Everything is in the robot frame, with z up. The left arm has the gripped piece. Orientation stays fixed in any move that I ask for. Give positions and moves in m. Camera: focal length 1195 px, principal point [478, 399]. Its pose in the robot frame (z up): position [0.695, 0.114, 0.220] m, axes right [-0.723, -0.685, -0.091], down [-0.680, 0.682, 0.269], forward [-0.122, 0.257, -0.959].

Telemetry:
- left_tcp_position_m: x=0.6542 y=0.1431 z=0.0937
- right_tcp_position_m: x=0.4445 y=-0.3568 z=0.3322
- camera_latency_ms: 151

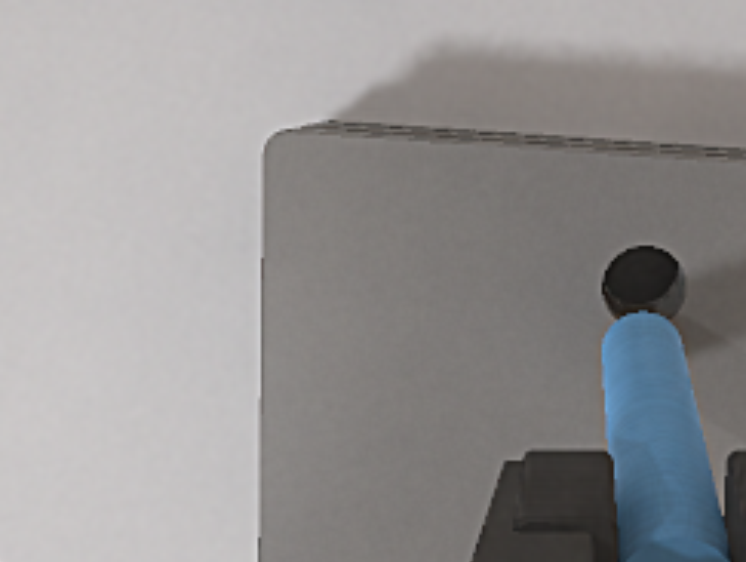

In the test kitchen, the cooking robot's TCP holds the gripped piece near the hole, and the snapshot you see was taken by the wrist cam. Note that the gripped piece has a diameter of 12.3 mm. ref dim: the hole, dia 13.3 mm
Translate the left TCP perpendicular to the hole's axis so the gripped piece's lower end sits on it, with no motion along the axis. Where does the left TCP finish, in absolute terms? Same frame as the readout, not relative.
x=0.6597 y=0.1368 z=0.0937

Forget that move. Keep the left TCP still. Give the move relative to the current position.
x=0.0000 y=0.0000 z=0.0000
